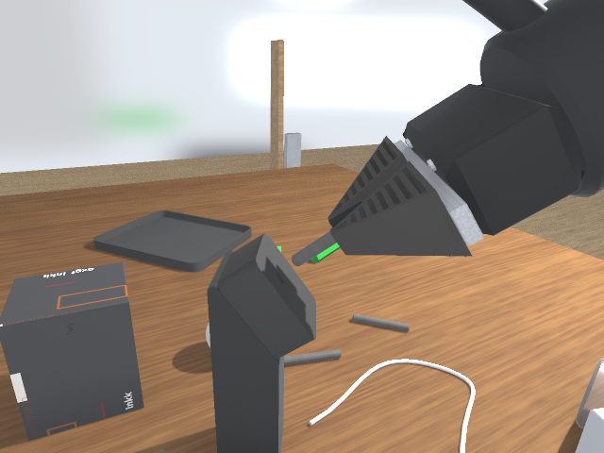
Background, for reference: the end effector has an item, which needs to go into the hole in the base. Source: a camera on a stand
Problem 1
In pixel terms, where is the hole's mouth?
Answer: (280, 277)

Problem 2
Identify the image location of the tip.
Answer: (294, 261)

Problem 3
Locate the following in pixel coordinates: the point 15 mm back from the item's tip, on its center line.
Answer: (319, 245)

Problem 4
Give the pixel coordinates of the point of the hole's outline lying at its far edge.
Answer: (282, 276)

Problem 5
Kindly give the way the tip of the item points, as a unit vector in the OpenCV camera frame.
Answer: [-0.78, 0.53, 0.34]

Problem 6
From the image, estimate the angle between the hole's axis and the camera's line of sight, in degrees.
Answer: 71

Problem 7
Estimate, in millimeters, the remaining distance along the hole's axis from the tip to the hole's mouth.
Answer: 10.4 mm

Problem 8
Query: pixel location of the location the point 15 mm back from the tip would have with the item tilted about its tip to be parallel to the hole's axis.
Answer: (320, 246)

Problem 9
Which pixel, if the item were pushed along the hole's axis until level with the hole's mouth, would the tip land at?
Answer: (276, 272)

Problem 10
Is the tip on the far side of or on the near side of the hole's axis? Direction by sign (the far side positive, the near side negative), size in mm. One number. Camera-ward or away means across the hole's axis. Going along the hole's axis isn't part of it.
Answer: -1.5

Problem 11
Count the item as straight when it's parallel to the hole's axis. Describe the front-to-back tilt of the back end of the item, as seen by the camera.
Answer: Leaning toward the camera

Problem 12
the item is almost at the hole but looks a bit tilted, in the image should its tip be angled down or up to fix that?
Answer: its tip should be angled up.

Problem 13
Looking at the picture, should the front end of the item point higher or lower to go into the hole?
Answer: higher

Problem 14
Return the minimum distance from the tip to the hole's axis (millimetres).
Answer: 3.6
